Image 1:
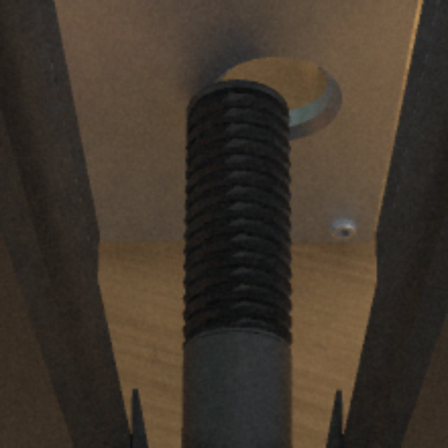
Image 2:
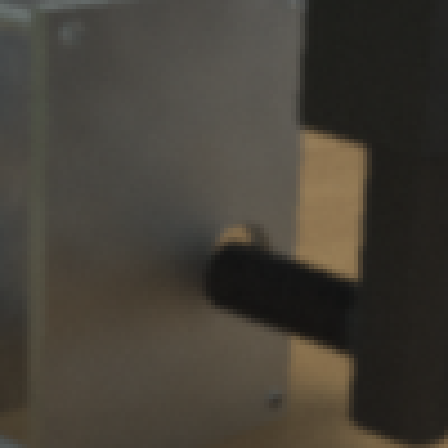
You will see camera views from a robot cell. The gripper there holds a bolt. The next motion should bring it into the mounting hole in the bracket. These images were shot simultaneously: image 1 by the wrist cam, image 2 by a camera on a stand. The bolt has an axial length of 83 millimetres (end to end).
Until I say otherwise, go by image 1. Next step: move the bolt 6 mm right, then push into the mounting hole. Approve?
Yes. It's already straight, so go ahead.
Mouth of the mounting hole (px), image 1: (275,101)
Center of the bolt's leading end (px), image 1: (238,110)
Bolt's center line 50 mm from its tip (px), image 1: (237,418)
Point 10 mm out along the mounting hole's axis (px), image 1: (275,159)
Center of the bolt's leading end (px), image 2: (226,273)
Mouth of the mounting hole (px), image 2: (239,266)
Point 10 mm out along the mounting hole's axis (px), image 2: (273,278)
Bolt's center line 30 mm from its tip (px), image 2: (331,310)
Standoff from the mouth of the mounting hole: 2 mm
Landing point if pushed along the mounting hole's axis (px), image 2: (221,271)
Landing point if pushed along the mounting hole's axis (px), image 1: (238,101)
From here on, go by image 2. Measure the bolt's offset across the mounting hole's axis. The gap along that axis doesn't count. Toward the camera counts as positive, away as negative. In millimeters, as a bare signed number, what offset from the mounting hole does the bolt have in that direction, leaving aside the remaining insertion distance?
5
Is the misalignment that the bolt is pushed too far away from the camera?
No
